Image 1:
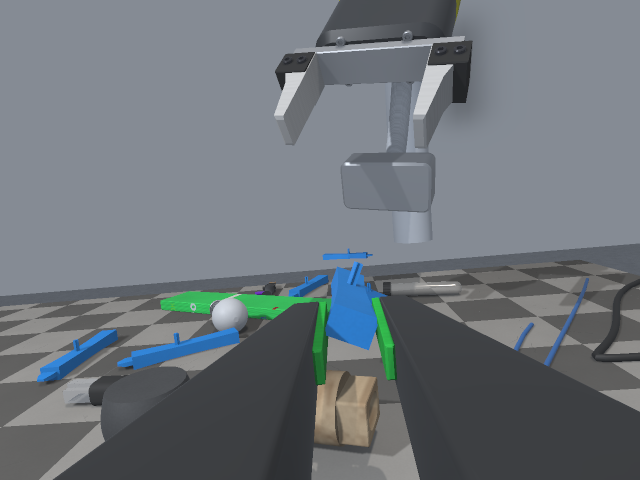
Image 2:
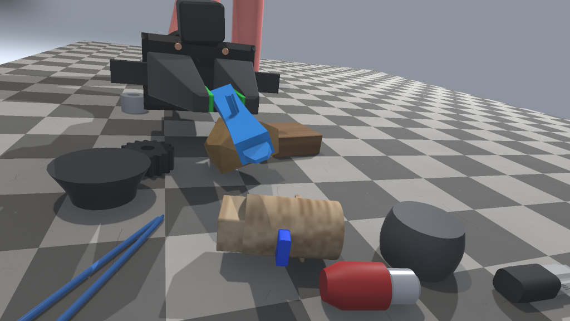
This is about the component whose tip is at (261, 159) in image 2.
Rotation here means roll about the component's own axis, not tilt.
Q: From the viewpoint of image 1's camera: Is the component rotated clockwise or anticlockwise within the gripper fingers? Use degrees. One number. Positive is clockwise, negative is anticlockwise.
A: +24
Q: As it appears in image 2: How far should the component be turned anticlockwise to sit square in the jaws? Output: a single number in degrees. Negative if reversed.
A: -24
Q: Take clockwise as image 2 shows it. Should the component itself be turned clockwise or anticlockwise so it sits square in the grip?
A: clockwise
